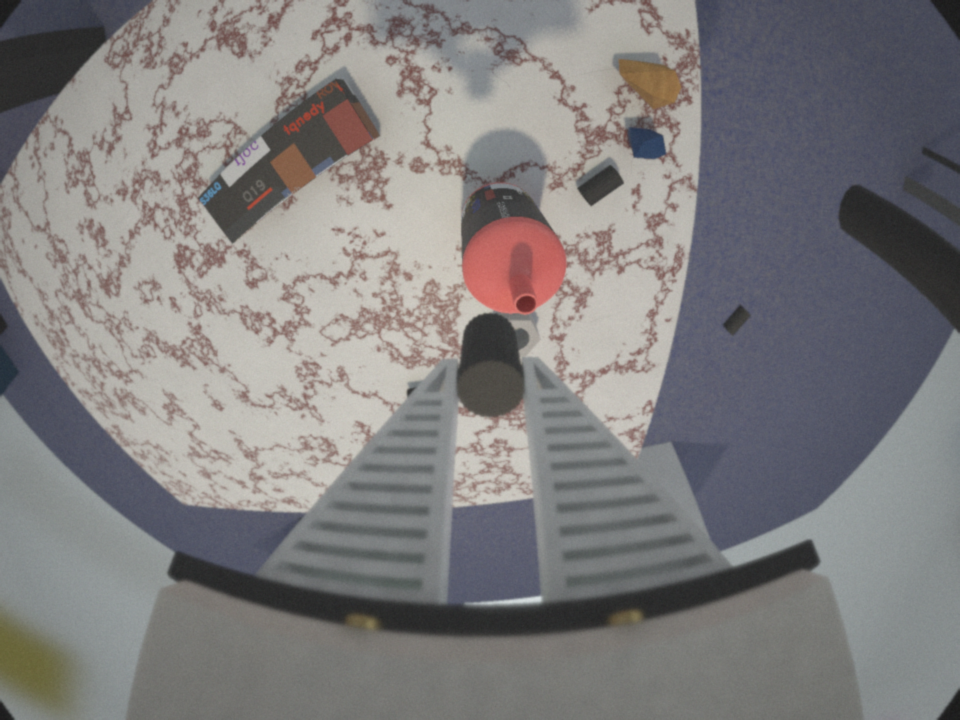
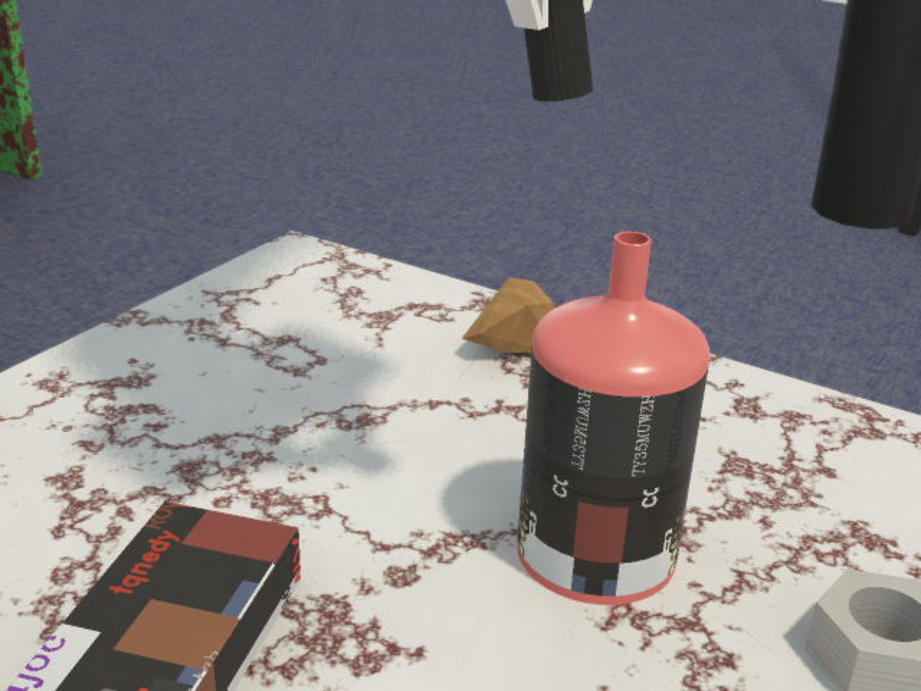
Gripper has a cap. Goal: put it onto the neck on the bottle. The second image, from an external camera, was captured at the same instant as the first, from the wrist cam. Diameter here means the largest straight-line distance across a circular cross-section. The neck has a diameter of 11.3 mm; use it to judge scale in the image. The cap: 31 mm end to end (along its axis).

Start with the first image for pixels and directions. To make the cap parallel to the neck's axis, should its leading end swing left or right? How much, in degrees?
1 degree left
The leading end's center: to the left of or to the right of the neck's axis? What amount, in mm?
16.1 mm left
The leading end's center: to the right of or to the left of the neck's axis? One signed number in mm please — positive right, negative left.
-16.1
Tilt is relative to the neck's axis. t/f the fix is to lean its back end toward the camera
false
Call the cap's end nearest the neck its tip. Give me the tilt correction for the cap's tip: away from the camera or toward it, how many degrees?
Toward the camera, 12°
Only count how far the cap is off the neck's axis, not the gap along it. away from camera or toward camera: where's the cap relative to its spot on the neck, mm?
toward camera, 20.5 mm
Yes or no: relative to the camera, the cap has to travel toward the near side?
No
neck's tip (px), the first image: (526, 304)
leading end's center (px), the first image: (489, 337)
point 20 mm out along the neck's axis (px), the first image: (533, 330)
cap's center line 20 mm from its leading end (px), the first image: (490, 368)
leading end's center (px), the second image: (563, 94)
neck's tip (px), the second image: (633, 238)
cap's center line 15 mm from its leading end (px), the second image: (556, 40)
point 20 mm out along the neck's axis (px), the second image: (640, 176)
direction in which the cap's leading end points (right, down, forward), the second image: [0.16, 0.90, 0.40]
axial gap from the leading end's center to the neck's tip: 45.5 mm
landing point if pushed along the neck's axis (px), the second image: (551, 242)
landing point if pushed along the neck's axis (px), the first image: (481, 272)
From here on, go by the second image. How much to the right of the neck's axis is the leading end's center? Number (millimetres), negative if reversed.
-24.6
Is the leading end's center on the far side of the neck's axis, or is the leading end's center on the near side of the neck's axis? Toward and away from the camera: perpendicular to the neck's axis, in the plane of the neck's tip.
near side
